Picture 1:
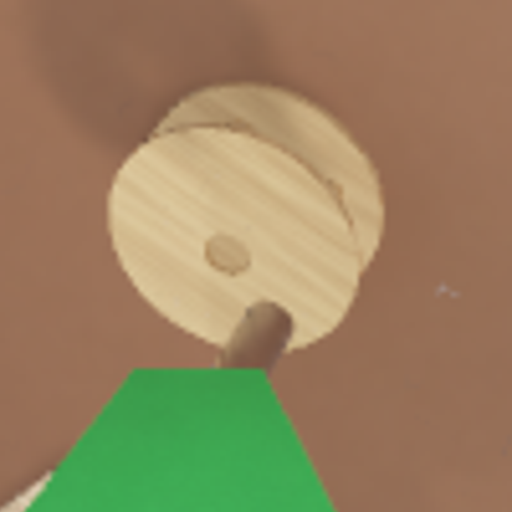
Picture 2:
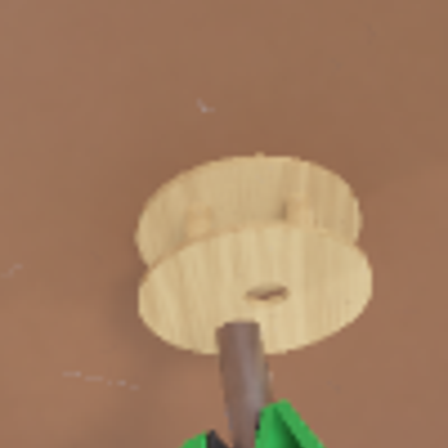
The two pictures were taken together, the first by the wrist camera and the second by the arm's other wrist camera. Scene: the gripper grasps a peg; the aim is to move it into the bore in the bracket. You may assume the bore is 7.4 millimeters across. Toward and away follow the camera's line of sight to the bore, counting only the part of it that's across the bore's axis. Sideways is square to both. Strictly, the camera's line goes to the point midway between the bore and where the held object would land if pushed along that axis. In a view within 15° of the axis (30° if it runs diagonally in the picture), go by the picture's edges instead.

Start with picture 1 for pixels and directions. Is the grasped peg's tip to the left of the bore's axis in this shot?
No
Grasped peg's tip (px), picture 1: [271, 321]
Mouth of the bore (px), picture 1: [227, 254]
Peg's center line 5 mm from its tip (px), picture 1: [256, 345]
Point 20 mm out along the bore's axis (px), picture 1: [171, 340]
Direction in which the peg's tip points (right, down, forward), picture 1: [0.39, -0.49, 0.78]
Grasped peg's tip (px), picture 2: [237, 331]
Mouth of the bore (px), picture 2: [266, 295]
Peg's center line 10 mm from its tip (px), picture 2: [248, 392]
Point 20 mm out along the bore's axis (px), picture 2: [279, 407]
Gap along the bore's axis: 11.6 mm
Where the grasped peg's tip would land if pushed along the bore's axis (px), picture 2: [231, 266]
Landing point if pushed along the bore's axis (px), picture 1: [298, 271]

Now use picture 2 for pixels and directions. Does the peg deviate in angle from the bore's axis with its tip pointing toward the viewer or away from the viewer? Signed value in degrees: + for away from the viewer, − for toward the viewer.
-1.4

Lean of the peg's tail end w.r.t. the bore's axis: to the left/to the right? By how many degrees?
4.2 degrees right

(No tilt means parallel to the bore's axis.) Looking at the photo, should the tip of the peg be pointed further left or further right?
It should be pointed further right.
